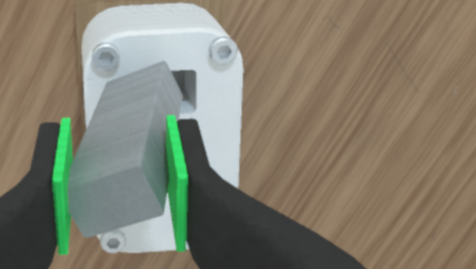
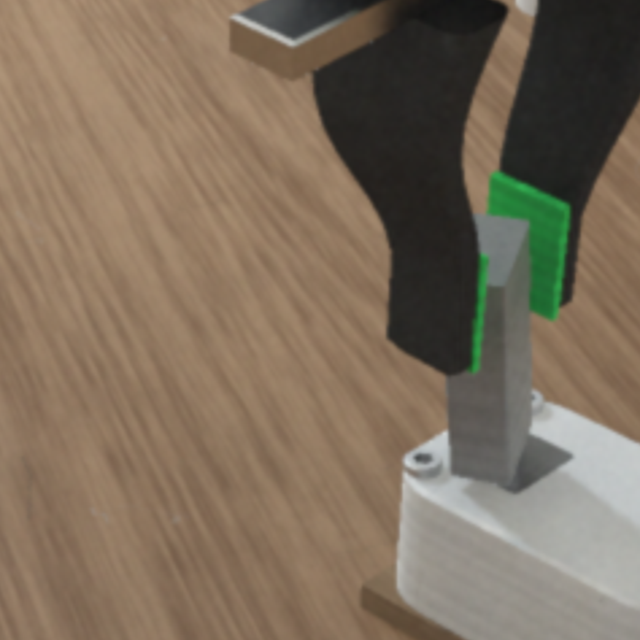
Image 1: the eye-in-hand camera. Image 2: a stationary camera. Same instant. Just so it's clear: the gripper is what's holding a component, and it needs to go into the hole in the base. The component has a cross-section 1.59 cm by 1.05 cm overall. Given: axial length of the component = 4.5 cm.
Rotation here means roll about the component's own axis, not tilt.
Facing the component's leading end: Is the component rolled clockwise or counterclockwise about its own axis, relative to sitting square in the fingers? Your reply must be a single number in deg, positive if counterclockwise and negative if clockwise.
-25

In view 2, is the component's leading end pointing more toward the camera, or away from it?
away

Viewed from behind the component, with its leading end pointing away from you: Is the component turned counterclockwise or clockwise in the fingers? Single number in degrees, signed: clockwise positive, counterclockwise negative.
-25
